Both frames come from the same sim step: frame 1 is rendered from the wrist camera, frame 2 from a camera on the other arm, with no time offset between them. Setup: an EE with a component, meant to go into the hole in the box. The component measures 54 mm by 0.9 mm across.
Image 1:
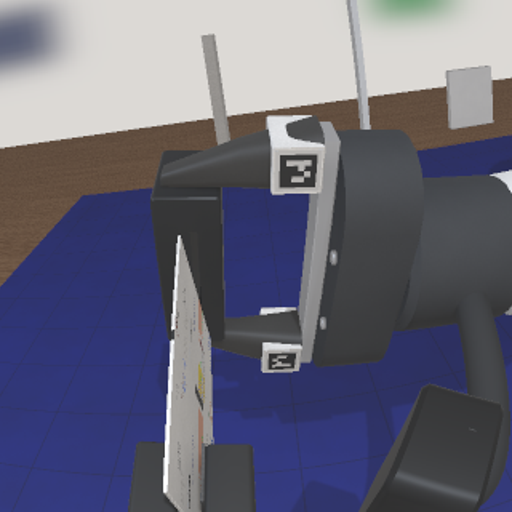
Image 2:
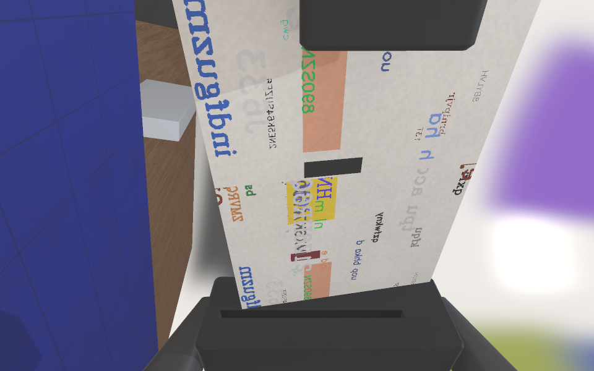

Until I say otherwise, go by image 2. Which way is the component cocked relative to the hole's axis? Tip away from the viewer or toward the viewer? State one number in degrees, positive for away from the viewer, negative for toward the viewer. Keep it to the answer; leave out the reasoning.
2

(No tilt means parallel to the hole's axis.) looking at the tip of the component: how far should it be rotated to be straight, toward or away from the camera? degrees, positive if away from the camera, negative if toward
-2°
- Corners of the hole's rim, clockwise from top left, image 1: (189, 232), (197, 232), (203, 335), (197, 335)

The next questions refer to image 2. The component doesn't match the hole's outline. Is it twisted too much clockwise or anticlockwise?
anticlockwise
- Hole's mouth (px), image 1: (197, 289)
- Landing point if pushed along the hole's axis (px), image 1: (196, 274)
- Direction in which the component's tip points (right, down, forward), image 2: [0.01, 0.82, 0.57]
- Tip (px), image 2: (339, 293)
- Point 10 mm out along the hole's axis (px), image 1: (196, 307)
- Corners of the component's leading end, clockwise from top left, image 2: (247, 305), (423, 280), (425, 282), (247, 308)
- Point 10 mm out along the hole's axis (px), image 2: (312, 293)

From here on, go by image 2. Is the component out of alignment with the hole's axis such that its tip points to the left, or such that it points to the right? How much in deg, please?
Right, 1 degree
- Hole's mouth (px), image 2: (311, 313)
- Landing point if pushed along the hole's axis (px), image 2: (336, 314)

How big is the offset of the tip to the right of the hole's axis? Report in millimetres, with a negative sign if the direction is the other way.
8

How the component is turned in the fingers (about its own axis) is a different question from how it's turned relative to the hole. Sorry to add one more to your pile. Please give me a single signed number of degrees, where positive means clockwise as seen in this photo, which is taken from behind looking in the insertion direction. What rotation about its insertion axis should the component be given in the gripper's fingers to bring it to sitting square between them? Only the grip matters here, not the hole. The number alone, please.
10

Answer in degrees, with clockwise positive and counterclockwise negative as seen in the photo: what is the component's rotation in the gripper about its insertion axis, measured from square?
-10°
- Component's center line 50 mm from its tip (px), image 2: (357, 129)
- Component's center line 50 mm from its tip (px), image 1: (194, 411)
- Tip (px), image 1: (195, 292)

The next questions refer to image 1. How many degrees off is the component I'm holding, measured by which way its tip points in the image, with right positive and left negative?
-2°

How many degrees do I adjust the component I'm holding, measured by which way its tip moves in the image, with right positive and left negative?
2°
